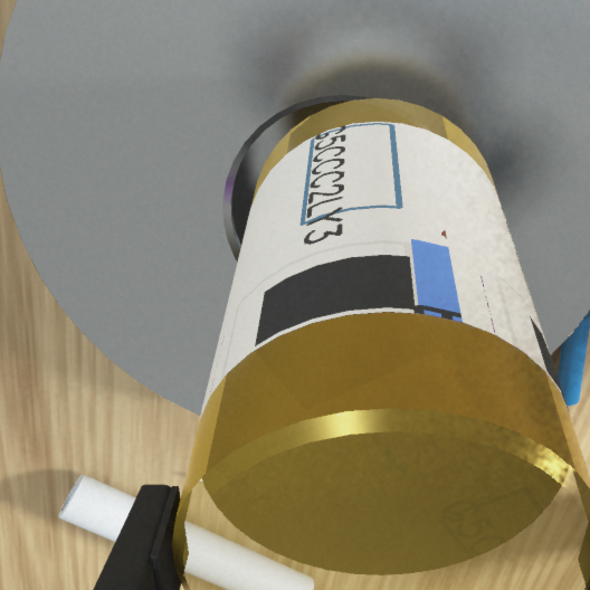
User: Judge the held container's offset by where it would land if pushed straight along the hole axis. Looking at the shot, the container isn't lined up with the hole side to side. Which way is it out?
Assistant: Right
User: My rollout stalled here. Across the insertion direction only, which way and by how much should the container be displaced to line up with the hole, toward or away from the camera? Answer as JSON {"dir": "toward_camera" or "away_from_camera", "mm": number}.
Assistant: {"dir": "away_from_camera", "mm": 7.6}
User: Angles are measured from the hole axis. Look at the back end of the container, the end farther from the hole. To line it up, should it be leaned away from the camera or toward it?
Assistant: Toward it
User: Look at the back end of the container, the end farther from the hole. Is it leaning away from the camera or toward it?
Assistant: Away
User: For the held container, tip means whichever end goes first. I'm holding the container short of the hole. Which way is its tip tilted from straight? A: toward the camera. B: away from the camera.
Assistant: A
